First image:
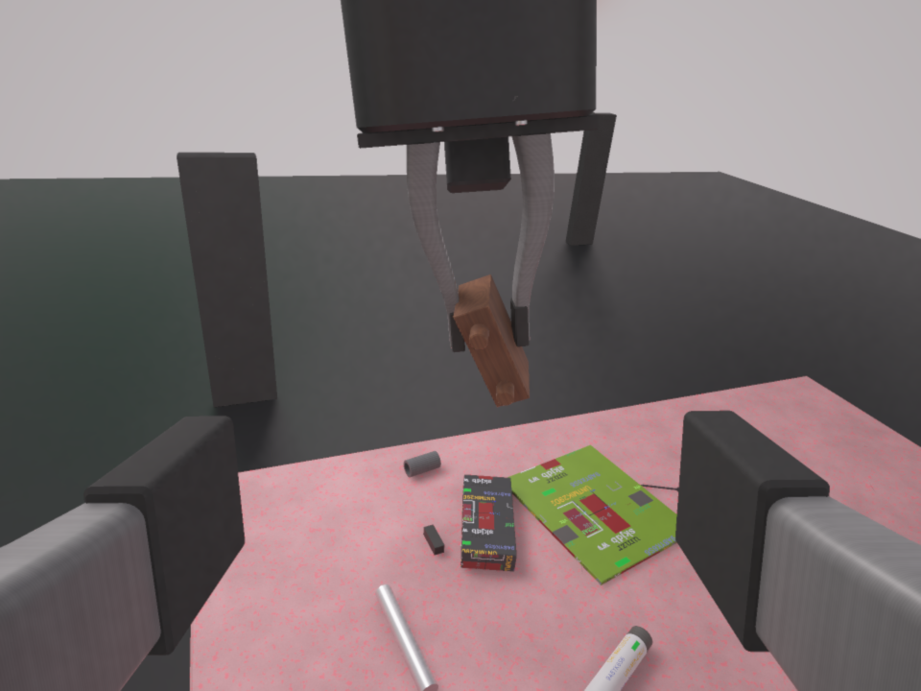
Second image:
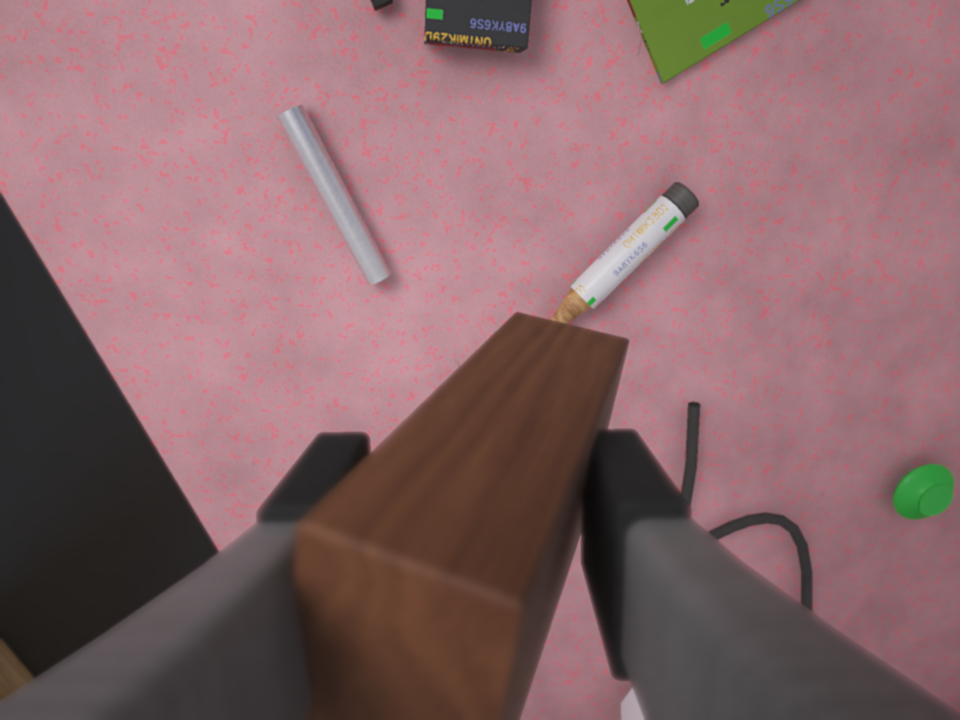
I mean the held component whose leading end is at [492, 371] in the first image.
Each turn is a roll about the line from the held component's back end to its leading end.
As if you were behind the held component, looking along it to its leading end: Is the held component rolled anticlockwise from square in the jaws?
No

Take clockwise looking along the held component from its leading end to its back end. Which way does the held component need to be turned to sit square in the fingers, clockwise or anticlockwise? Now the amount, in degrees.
Clockwise, 19 degrees
